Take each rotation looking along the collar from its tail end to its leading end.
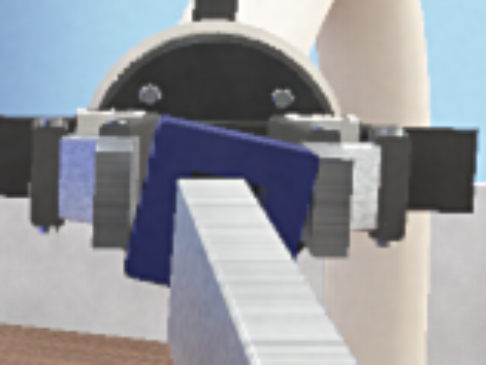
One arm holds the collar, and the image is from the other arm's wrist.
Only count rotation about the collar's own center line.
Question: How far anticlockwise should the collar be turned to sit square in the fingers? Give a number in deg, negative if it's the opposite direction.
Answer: -11
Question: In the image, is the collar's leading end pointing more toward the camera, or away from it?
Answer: toward
